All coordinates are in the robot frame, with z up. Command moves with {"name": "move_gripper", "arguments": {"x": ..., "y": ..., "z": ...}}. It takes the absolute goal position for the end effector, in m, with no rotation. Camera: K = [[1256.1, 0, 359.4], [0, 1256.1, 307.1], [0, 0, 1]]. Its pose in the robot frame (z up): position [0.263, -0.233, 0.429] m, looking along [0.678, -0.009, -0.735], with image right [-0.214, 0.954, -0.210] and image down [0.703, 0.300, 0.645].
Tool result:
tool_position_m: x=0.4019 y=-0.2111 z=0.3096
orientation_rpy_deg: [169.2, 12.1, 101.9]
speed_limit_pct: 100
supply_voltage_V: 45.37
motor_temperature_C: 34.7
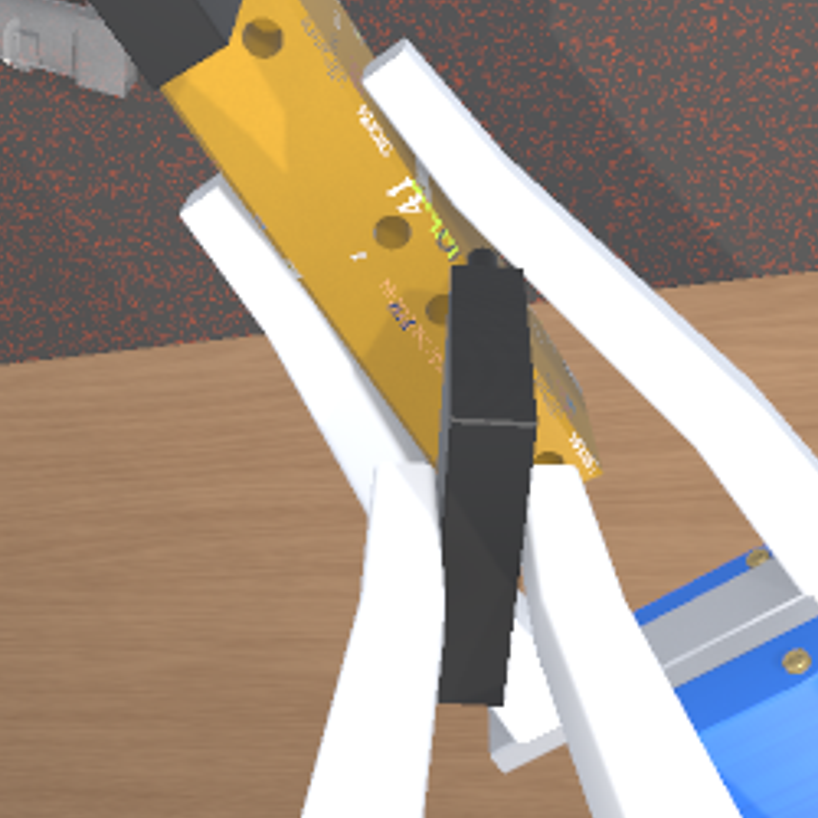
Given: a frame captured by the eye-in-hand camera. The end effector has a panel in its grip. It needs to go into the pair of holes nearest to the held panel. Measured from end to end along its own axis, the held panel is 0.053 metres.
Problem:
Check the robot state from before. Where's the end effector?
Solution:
x=0.4019 y=-0.2111 z=0.3096
